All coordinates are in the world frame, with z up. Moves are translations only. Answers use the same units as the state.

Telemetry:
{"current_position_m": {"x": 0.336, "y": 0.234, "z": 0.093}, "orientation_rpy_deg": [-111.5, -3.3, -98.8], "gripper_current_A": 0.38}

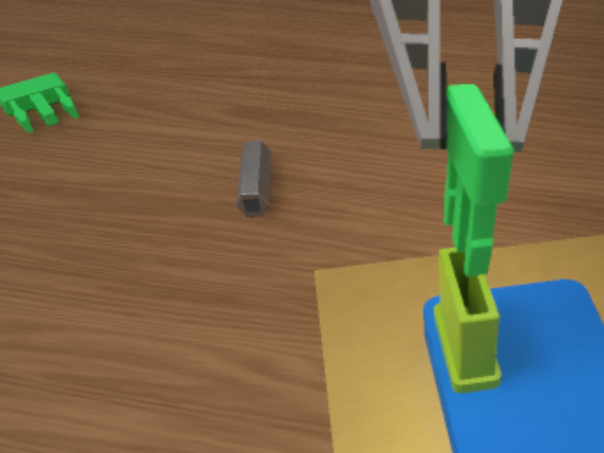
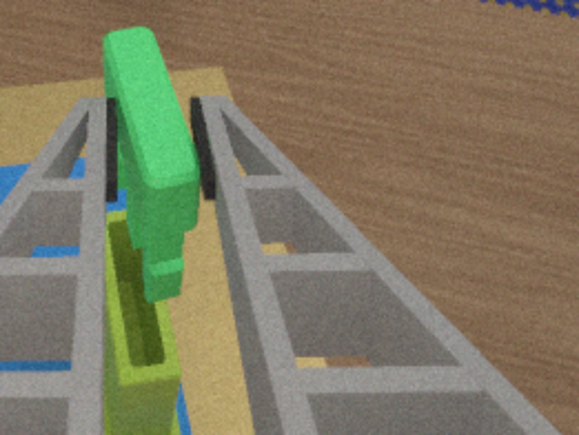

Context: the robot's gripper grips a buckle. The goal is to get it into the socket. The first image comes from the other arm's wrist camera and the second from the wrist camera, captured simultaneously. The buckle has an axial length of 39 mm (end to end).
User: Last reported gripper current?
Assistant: 0.38 A
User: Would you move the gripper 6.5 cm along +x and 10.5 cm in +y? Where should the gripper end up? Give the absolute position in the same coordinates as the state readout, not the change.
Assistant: {"x": 0.401, "y": 0.339, "z": 0.093}
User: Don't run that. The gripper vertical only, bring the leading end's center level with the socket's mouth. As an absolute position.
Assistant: {"x": 0.336, "y": 0.234, "z": 0.078}
